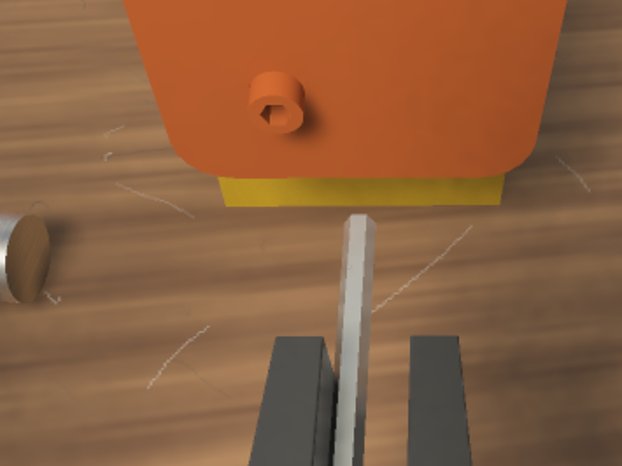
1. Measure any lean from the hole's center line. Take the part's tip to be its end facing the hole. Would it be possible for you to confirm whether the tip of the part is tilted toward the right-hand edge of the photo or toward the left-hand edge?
It is tilted toward the right-hand edge.
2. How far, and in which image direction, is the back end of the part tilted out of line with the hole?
3° to the left
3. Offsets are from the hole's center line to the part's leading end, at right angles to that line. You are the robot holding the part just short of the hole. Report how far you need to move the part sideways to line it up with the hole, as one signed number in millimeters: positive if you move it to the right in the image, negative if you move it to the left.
-10 mm
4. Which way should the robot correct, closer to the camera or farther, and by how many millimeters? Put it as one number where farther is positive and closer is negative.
+7 mm
